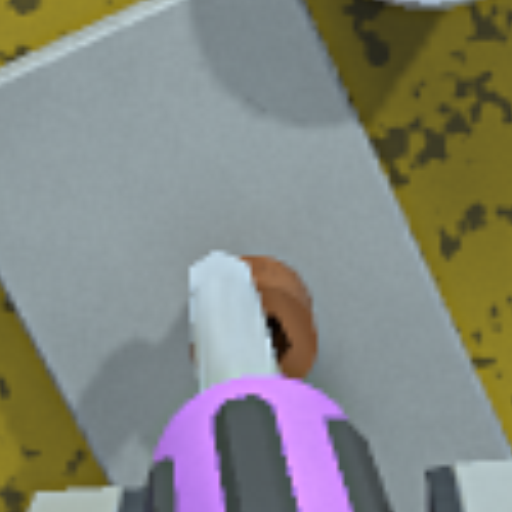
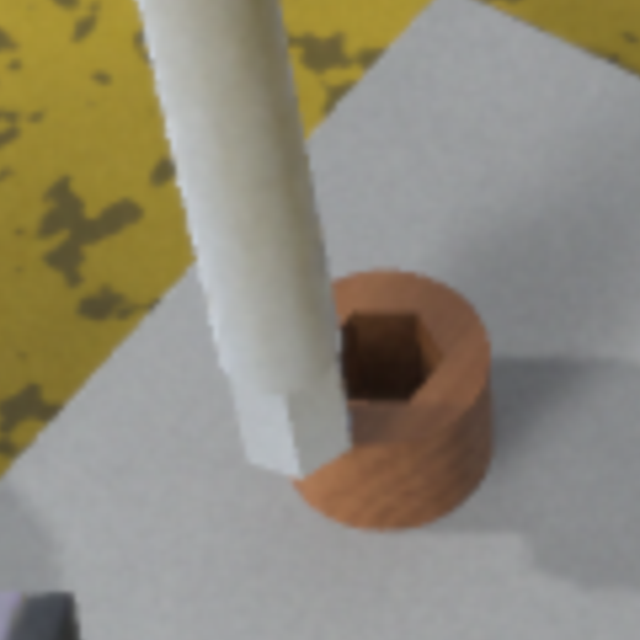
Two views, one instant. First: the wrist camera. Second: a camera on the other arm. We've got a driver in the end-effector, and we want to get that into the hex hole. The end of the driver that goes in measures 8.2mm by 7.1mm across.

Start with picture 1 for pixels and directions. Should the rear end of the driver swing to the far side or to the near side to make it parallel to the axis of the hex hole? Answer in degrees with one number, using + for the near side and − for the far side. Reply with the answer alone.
-1
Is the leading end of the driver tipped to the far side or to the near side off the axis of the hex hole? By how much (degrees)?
1° to the far side
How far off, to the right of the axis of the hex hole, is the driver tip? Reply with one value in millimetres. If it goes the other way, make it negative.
-4
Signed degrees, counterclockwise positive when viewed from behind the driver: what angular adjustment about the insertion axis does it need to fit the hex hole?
+20
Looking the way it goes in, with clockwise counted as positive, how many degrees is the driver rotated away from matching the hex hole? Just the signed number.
+20
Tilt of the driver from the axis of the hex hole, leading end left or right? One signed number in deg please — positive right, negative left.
-3
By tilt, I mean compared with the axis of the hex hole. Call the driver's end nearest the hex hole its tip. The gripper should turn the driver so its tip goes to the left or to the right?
So the tip goes to the right.
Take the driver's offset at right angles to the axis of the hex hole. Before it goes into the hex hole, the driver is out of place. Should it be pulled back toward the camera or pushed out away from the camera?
Pushed out
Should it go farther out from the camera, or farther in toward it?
Farther out from the camera, 9 mm.
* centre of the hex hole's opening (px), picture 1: [254, 343]
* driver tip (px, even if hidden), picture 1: [219, 281]
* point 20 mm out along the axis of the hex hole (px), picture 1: [258, 408]
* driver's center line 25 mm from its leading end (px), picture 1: [233, 352]
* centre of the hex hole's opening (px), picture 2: [381, 356]
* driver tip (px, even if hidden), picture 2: [298, 435]
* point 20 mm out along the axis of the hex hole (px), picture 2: [365, 178]
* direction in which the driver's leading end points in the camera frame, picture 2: [0.05, 0.67, 0.74]
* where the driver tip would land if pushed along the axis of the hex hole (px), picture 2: [300, 453]
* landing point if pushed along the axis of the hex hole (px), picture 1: [219, 275]
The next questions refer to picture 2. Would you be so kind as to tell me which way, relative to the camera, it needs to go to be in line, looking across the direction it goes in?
Away from the camera
